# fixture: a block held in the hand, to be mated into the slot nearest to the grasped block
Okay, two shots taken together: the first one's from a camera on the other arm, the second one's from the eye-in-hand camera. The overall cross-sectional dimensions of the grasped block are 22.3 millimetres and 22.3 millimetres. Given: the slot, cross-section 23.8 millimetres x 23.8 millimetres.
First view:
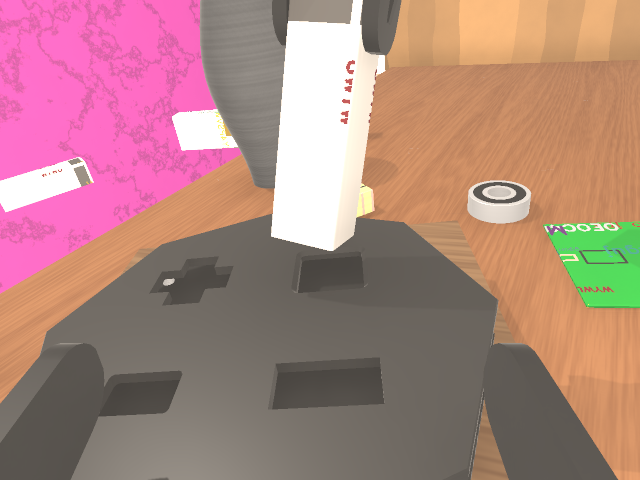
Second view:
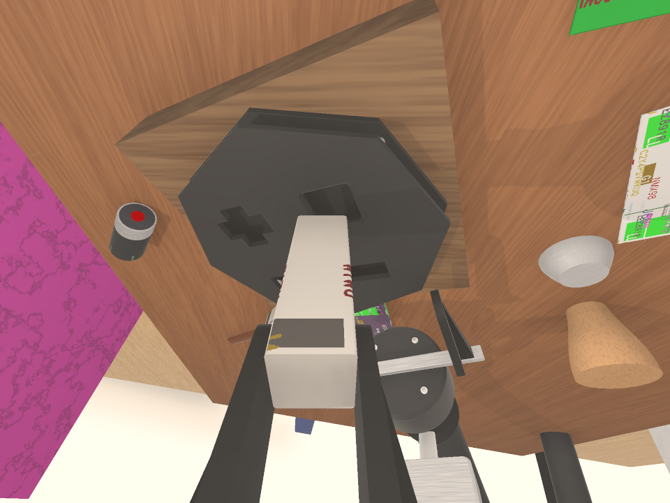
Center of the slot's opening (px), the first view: (330, 267)
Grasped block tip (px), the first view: (313, 235)
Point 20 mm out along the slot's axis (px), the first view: (323, 220)
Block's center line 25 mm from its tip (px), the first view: (322, 162)
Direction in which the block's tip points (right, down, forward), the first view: [-0.11, 0.94, 0.31]
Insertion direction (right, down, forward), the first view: [0.13, 0.85, 0.51]
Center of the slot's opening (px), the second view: (332, 209)
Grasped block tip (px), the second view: (322, 237)
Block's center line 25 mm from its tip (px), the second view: (320, 268)
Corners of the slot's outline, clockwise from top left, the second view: (300, 195), (347, 184), (362, 221), (320, 230)
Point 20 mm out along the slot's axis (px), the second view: (326, 238)
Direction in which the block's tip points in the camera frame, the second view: [0.00, -0.53, 0.85]
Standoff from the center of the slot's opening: 1.6 cm
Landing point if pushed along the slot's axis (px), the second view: (327, 214)
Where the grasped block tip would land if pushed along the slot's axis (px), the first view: (319, 272)

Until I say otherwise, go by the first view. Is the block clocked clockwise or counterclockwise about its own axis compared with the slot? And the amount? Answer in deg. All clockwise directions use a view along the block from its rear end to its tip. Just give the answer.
20 degrees clockwise

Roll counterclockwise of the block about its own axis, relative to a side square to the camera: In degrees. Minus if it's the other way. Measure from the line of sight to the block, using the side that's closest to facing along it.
-21

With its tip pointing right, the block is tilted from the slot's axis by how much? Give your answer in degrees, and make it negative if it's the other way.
-14

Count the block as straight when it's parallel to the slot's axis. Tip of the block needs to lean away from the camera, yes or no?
Yes

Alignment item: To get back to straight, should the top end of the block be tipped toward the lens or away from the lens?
The top end should be tipped 12° toward the lens.

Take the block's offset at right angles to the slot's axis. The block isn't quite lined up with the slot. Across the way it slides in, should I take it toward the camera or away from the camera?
away

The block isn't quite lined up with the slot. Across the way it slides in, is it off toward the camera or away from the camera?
toward

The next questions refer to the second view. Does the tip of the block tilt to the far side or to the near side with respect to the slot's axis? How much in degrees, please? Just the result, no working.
18 degrees to the far side

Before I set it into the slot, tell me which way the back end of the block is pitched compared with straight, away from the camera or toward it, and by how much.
Toward the camera by 18°
